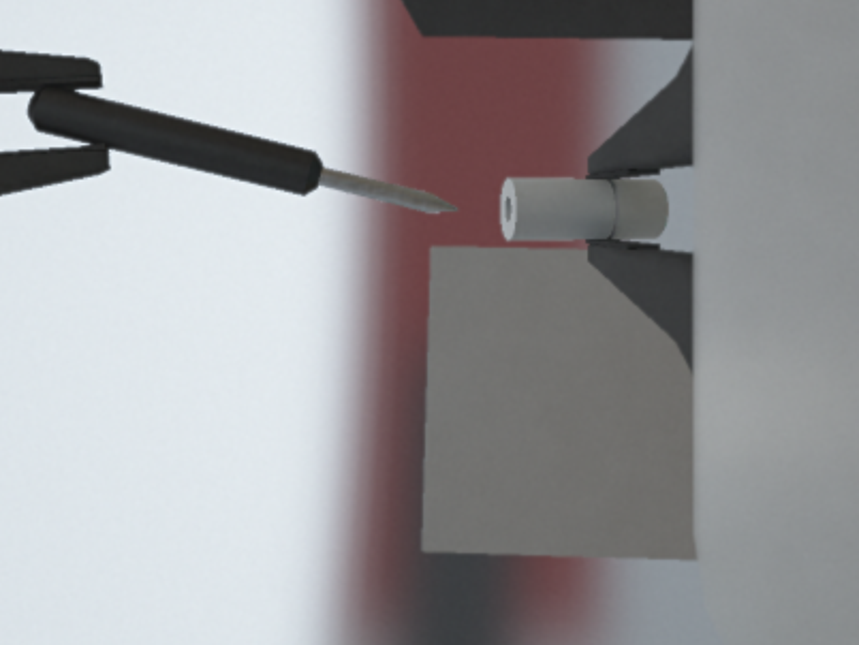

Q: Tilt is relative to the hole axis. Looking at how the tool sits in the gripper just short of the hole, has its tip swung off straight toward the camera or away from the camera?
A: Its tip has swung 6.6° toward the camera.
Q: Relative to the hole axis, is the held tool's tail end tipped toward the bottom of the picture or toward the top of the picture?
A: Up
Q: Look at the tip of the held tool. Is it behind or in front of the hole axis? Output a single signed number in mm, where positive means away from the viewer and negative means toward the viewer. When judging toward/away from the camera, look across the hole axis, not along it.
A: +3.4
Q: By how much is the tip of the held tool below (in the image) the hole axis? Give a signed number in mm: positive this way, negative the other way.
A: +0.1
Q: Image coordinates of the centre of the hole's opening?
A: [508, 209]
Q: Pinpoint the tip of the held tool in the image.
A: [457, 209]
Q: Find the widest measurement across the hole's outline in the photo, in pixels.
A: 25
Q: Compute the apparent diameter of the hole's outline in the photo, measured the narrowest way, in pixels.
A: 6
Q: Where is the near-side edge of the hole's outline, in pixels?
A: [511, 209]
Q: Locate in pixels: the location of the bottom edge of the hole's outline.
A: [508, 222]
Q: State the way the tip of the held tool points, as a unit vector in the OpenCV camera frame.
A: [0.96, 0.24, 0.15]
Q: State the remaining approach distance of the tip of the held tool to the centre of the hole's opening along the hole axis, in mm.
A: 8.8 mm
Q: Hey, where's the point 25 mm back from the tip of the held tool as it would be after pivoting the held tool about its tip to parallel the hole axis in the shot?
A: [321, 209]
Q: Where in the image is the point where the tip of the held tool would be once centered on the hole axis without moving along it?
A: [461, 209]
